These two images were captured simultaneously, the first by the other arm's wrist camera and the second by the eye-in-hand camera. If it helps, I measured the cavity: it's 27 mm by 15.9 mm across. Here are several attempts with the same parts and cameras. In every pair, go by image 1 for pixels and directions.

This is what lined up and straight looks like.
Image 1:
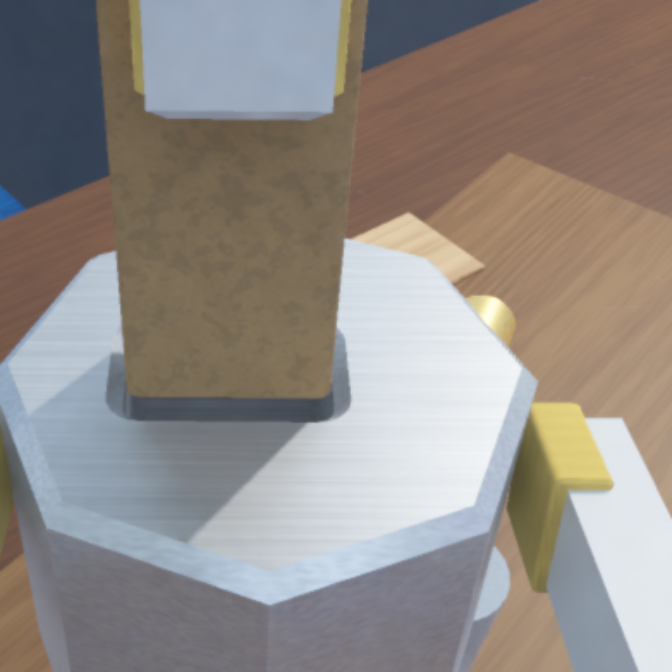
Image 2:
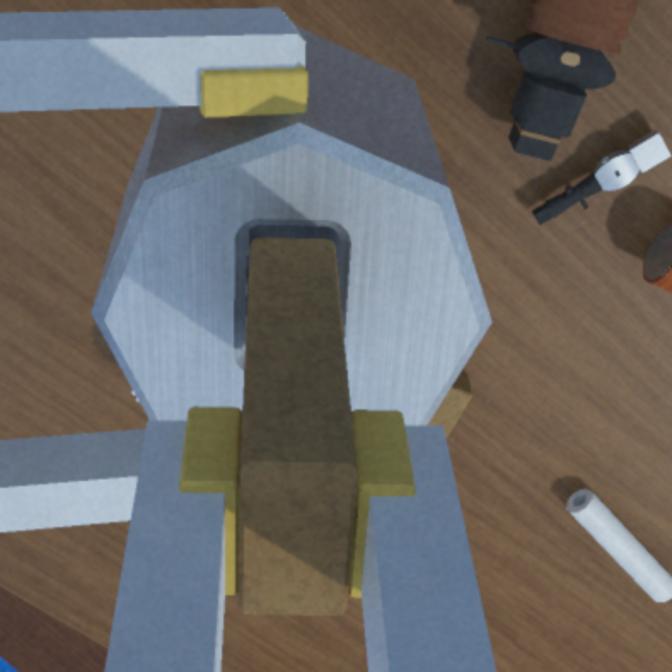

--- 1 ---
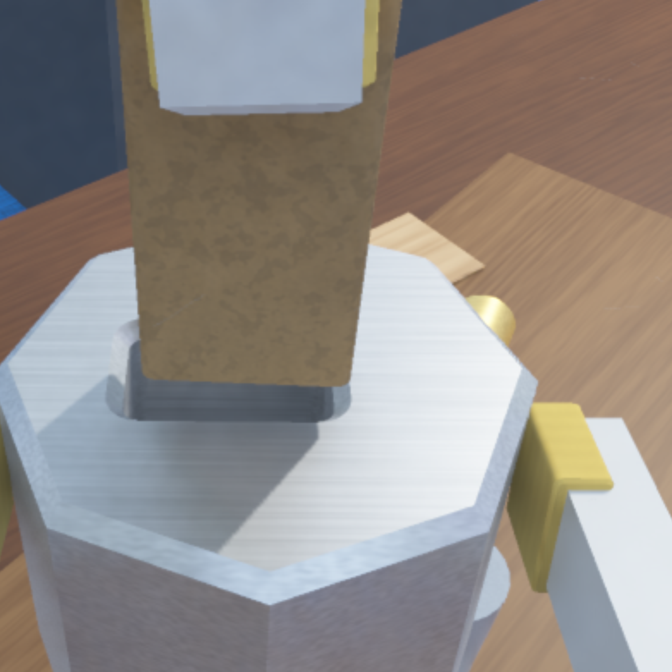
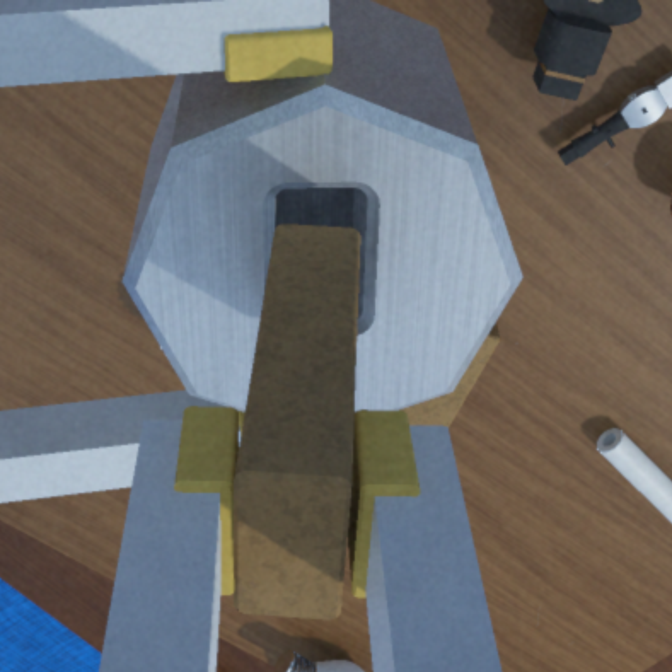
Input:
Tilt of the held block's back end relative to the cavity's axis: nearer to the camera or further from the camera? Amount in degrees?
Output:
4.4° nearer

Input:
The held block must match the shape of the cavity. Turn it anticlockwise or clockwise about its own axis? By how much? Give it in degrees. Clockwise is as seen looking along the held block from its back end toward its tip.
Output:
2.1° anticlockwise

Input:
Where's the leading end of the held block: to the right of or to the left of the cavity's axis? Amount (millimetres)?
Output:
2.3 mm right

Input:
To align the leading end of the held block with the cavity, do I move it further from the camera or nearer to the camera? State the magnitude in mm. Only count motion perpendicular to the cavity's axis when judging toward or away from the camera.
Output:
1.2 mm further

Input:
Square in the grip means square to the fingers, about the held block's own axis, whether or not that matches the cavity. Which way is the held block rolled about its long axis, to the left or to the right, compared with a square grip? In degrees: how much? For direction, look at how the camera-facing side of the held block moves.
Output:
0.0°
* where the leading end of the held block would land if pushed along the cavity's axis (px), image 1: x=246, y=374

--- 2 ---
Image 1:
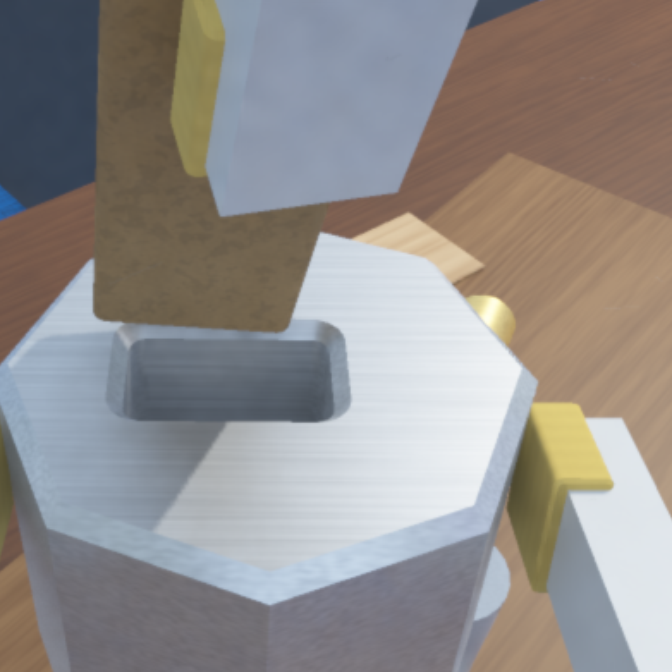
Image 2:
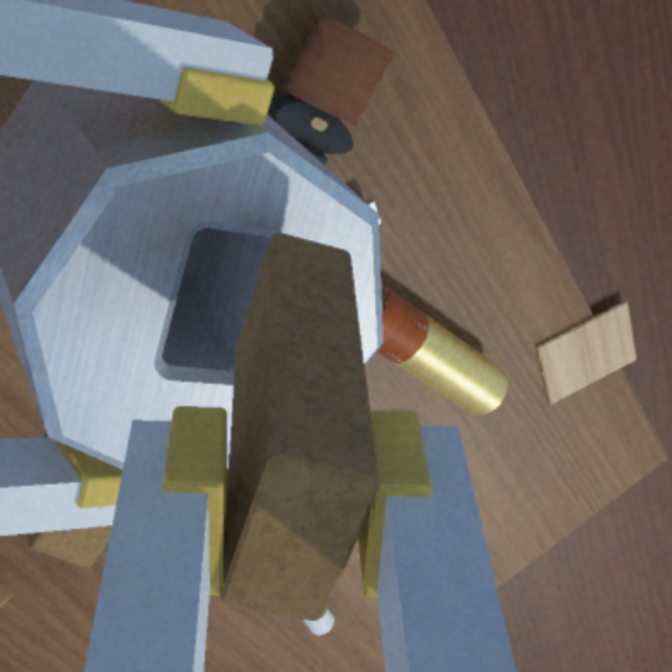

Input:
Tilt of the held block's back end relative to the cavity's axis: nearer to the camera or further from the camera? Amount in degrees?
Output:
19.7° nearer

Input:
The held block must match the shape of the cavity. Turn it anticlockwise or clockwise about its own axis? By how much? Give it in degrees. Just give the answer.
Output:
1.2° clockwise

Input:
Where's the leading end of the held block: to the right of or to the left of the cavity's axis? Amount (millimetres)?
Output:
4.7 mm left

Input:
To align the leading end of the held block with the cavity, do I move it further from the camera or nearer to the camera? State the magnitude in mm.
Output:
9.9 mm nearer

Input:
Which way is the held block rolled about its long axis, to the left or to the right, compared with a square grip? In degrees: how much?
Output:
14.7° left
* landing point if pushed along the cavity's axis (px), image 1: x=193, y=318

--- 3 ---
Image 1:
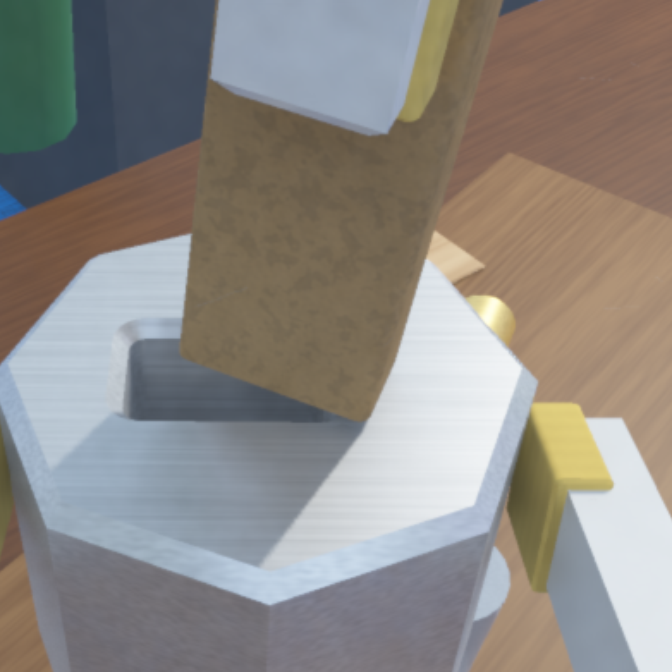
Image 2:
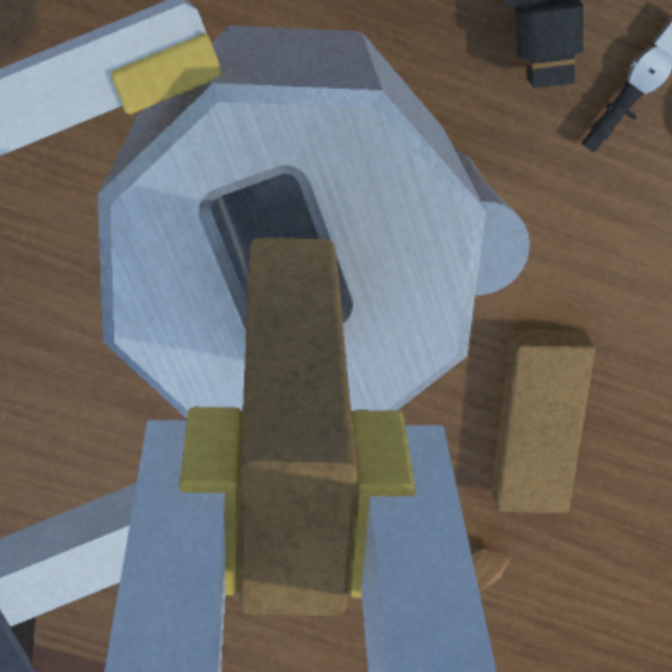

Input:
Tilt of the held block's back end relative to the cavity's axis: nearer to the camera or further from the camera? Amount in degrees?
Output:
1.6° nearer

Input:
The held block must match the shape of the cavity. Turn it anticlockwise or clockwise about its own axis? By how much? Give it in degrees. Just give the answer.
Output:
21.6° anticlockwise

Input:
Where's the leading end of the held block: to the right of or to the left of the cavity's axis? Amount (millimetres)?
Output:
7.6 mm right

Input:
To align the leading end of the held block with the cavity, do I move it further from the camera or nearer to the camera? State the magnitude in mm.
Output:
0.0 mm

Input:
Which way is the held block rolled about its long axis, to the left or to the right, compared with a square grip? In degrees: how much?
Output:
0.0°
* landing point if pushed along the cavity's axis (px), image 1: x=287, y=369

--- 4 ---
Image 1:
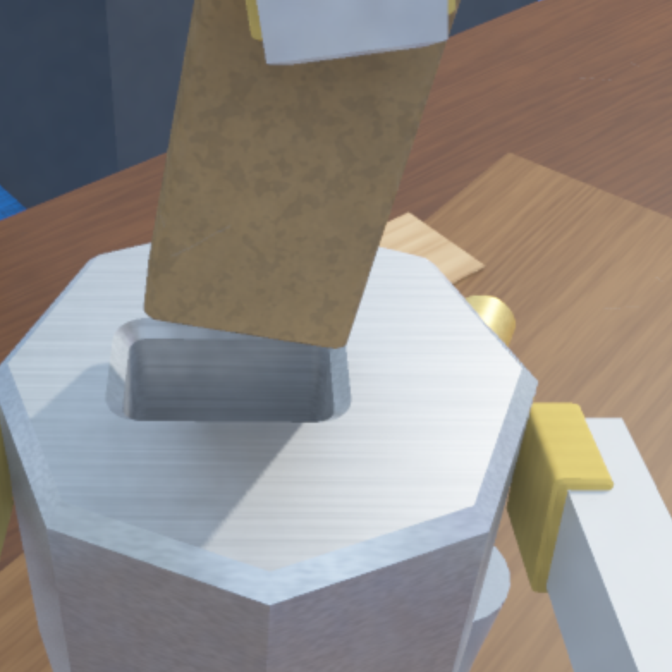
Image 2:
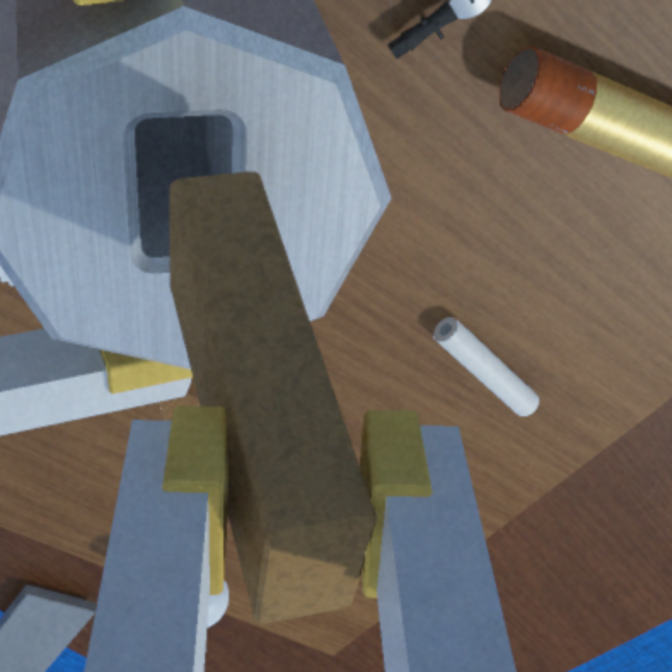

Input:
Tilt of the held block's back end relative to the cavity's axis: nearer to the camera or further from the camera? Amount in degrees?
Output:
4.5° further

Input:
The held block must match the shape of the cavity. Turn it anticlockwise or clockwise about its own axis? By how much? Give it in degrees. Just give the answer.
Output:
0.0°

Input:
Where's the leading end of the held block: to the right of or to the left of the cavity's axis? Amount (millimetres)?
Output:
2.0 mm right

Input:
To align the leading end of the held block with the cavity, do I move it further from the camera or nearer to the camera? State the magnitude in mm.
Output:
3.3 mm nearer

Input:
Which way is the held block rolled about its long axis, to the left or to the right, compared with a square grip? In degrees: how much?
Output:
3.3° left
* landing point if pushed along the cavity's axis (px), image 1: x=244, y=351
